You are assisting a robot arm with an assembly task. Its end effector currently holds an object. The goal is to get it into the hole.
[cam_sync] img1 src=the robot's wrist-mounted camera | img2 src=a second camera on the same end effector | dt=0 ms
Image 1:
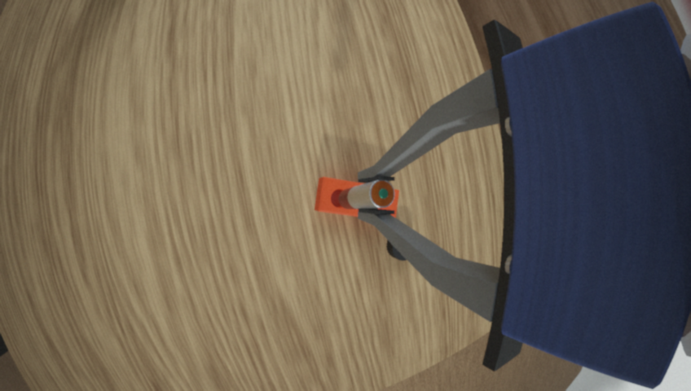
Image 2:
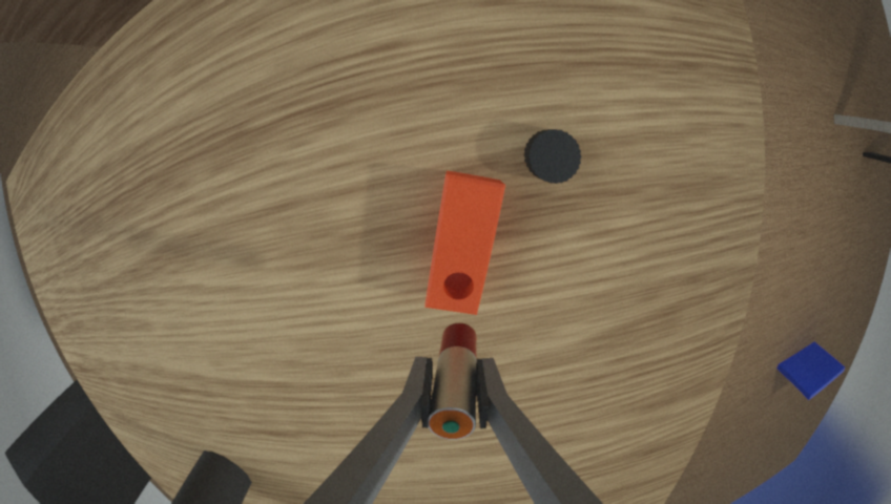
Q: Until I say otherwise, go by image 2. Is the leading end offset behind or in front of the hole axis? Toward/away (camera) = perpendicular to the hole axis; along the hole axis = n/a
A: Behind

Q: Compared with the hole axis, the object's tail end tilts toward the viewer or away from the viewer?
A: Toward

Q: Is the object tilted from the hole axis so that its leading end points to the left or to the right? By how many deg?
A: Right, 4°

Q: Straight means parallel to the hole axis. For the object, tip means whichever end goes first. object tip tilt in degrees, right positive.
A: 4
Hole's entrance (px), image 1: (339, 198)
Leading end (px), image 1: (348, 198)
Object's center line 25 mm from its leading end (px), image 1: (363, 196)
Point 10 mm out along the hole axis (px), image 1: (343, 198)
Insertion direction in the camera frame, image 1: [-0.30, 0.00, 0.95]
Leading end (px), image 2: (459, 336)
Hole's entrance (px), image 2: (458, 286)
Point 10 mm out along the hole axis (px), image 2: (459, 295)
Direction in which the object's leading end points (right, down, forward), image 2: [0.08, -0.30, 0.95]
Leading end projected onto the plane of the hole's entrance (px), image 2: (458, 295)
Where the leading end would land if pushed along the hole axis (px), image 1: (334, 198)
